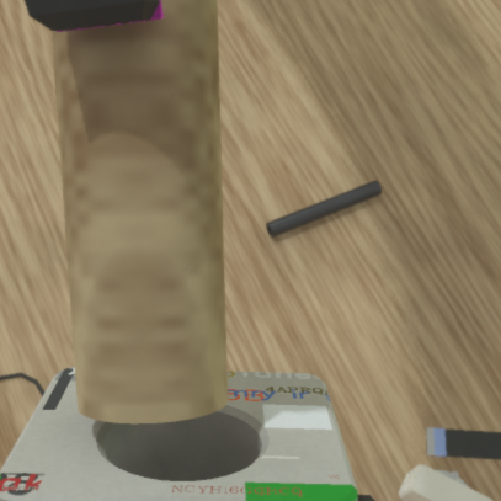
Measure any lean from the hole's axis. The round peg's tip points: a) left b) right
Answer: b
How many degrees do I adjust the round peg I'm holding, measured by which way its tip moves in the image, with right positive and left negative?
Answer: -2°
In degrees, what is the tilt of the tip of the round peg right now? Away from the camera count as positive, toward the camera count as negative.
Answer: -11°
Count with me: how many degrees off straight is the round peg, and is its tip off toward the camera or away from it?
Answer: 11 degrees, toward the camera.
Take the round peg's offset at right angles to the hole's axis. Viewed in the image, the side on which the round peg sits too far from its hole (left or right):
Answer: Left
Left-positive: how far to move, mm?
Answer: -4 mm
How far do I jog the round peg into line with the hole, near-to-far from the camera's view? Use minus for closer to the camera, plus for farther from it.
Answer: -1 mm
